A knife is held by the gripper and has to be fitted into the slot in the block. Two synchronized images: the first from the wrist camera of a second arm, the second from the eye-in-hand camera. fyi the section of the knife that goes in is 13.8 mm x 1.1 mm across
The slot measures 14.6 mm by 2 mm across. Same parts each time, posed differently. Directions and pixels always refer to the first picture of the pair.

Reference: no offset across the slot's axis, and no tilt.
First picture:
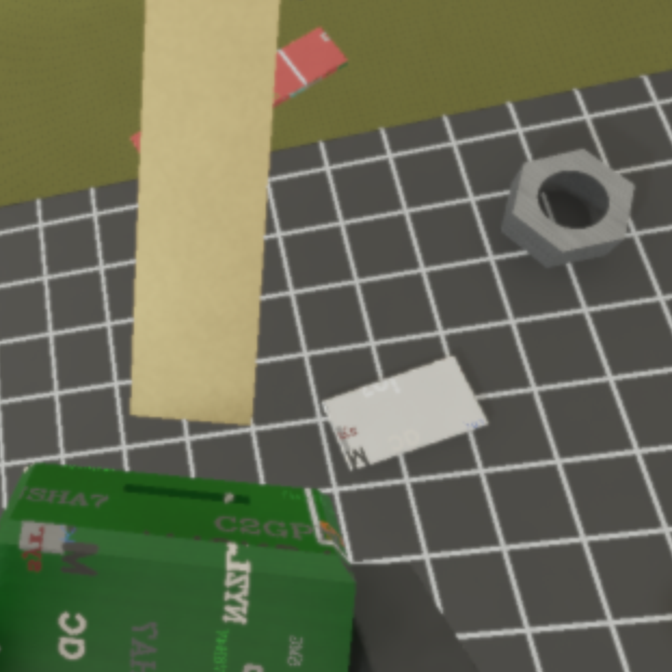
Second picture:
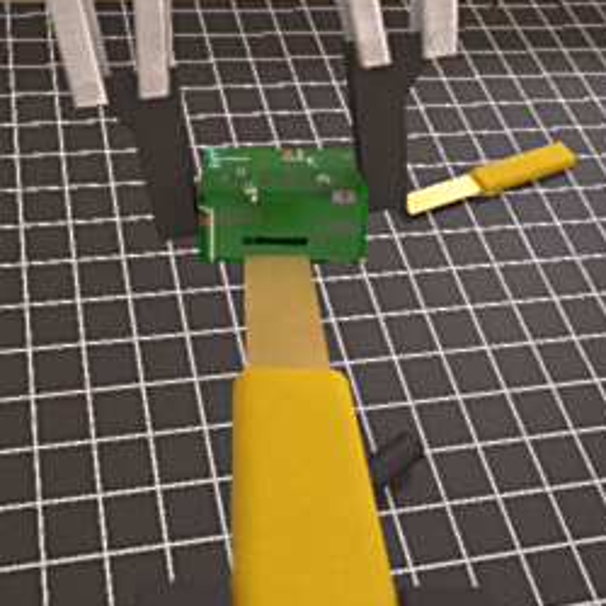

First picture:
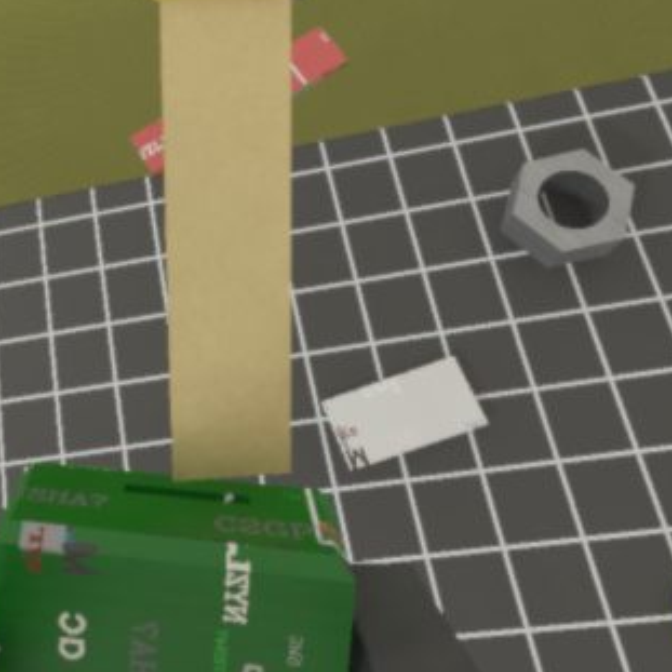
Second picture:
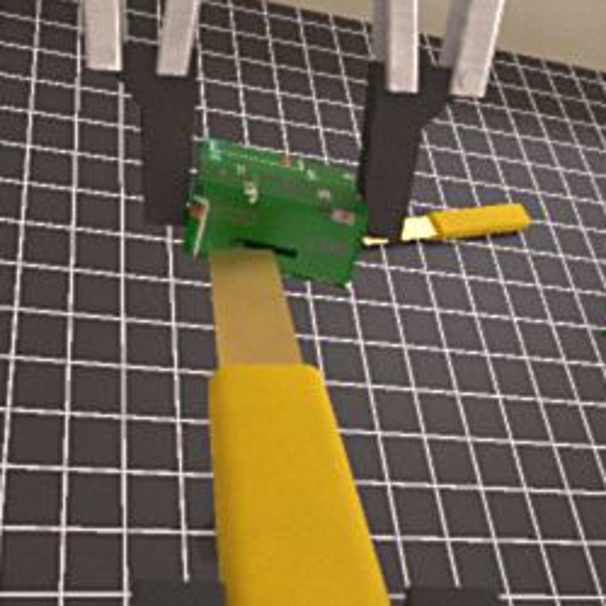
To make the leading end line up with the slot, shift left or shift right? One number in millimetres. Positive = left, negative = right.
5

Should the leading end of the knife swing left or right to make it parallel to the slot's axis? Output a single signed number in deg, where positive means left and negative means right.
4

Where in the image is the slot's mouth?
[186, 494]

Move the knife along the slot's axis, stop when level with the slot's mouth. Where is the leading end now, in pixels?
[230, 494]

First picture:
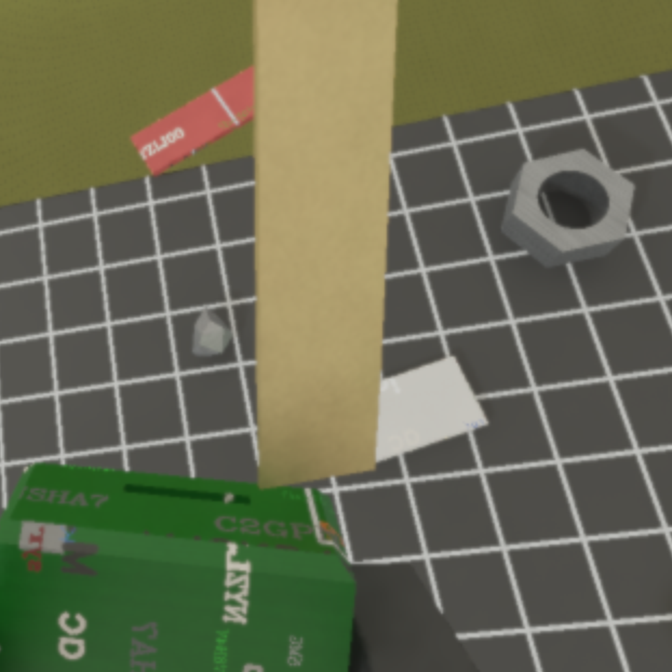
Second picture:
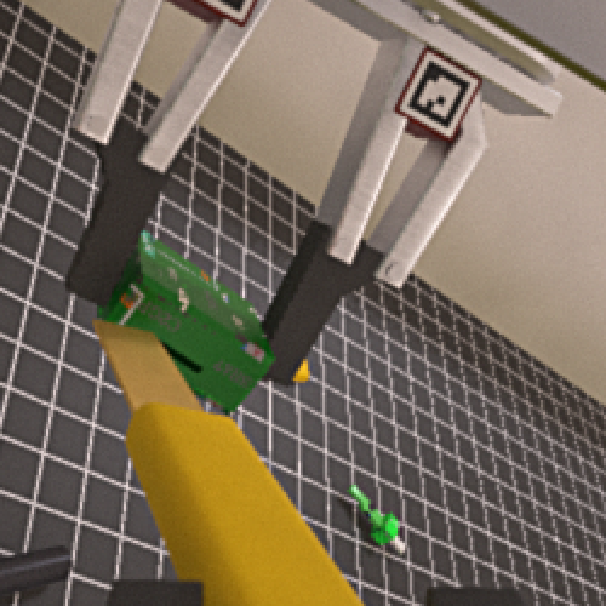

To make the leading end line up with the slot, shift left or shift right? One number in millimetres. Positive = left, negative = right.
15

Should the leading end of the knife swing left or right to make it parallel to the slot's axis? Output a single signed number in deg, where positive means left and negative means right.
4

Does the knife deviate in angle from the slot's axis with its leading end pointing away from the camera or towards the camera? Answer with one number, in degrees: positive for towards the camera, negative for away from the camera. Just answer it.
-9

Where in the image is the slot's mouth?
[186, 494]

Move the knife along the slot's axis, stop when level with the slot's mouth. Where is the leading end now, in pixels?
[314, 507]

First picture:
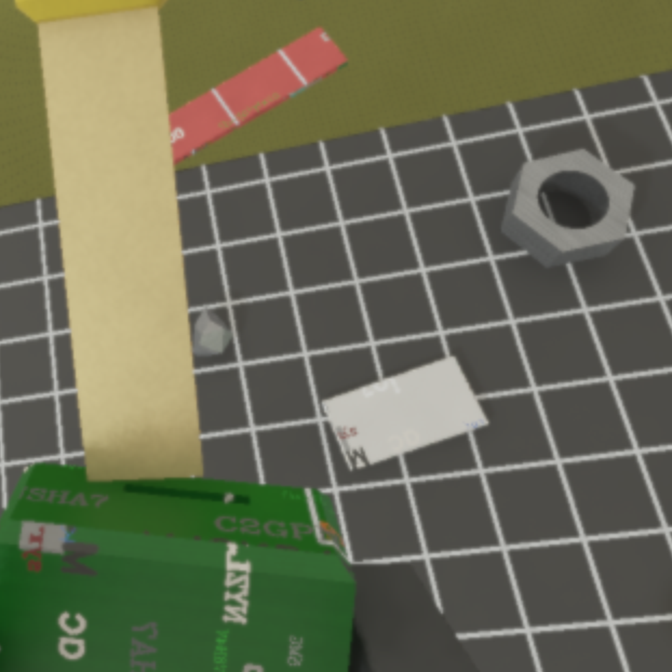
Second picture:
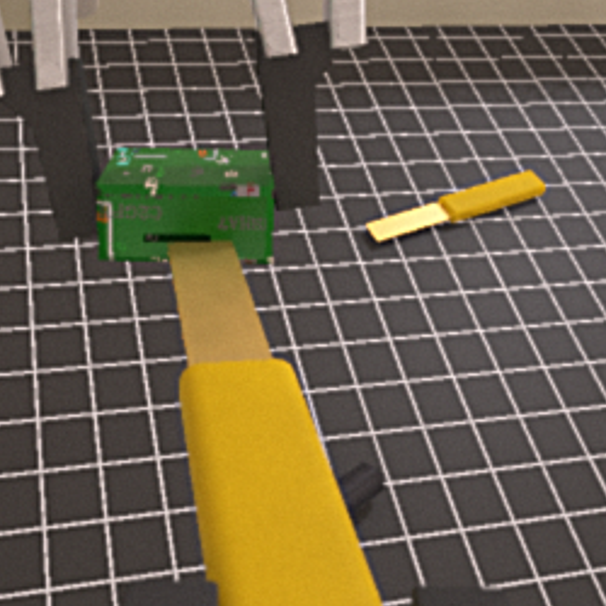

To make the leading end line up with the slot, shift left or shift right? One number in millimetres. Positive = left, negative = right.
-5

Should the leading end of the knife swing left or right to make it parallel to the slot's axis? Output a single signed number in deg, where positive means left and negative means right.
8

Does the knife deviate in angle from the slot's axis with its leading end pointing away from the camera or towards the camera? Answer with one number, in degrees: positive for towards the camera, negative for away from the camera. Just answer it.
5

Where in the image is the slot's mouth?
[186, 494]

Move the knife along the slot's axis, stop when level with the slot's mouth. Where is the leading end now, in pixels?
[144, 487]

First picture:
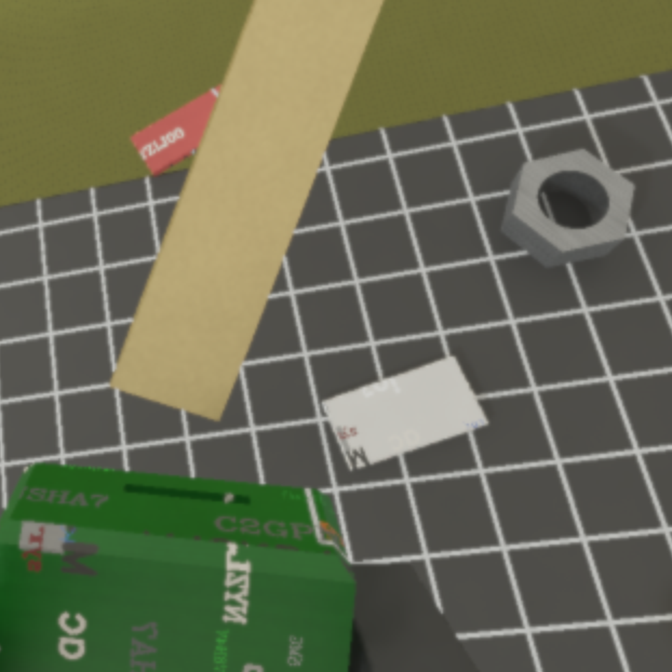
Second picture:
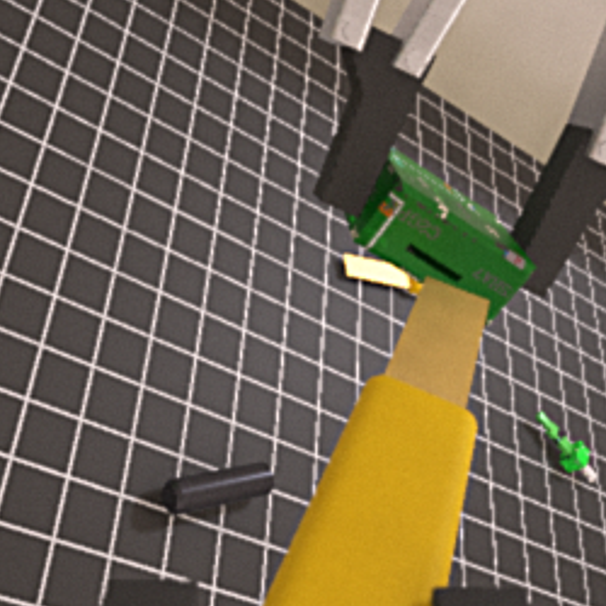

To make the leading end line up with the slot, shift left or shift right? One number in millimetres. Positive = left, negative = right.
-3

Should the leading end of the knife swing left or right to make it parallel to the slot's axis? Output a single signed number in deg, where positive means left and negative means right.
-18

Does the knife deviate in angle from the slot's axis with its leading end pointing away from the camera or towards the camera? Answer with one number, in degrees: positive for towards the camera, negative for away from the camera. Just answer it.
8

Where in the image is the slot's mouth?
[186, 494]

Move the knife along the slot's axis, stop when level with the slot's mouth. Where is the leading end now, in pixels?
[160, 493]

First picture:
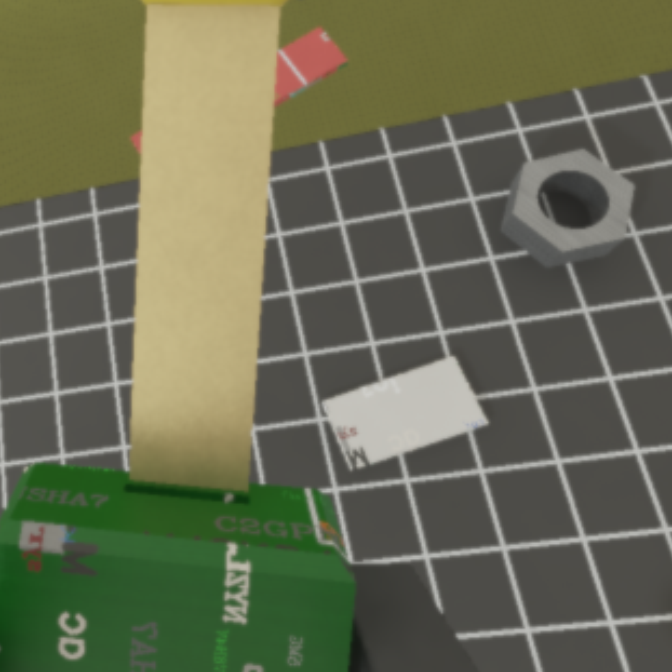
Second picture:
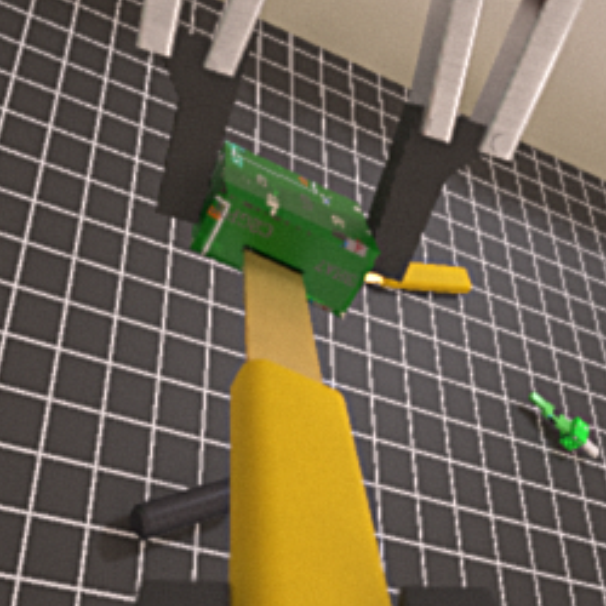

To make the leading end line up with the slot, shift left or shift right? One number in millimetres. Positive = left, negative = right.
0

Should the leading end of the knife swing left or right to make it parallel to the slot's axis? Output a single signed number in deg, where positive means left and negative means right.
0

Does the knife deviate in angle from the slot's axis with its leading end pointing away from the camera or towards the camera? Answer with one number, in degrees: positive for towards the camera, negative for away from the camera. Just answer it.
0

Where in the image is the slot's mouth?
[186, 494]

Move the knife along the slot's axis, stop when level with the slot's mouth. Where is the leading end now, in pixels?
[187, 493]
